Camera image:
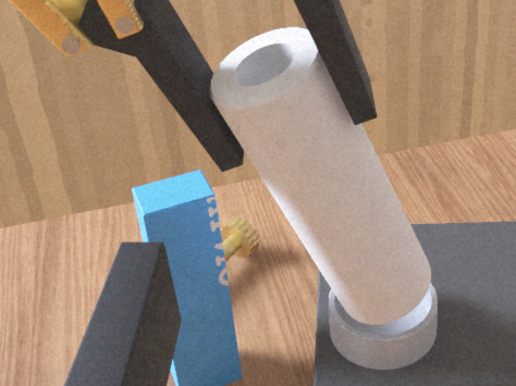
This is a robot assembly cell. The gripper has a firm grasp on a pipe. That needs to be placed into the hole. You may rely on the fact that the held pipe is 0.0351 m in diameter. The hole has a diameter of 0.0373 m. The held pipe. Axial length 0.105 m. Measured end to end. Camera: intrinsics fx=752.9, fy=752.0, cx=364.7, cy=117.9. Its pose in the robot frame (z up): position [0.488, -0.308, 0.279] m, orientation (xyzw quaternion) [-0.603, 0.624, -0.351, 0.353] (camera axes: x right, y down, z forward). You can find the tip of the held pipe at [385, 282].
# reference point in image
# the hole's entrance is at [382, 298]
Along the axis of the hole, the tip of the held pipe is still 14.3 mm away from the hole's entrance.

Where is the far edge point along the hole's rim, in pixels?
[382, 265]

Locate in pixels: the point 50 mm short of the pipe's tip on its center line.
[335, 192]

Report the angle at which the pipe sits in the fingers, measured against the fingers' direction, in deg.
0 deg

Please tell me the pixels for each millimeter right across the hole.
2.6

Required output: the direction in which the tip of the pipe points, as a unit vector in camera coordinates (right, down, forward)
[0.34, 0.72, 0.60]

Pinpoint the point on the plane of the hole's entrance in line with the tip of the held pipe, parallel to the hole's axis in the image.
[385, 311]

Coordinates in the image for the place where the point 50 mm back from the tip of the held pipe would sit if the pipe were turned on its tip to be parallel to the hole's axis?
[384, 169]

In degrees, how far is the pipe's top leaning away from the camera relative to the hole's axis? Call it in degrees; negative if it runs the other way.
-10

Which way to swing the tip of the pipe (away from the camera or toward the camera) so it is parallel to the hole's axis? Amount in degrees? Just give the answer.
toward, 10 deg

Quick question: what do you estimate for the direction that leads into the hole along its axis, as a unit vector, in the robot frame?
[0.00, 0.00, -1.00]

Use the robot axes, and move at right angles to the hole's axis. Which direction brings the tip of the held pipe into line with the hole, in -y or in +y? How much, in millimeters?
+y, 1 mm

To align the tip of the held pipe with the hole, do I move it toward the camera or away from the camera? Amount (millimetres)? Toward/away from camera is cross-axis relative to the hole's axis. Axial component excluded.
away, 7 mm

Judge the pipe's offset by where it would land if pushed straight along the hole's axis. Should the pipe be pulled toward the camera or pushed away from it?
pushed

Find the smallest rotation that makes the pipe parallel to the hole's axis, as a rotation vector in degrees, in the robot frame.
[19, 9, 0]
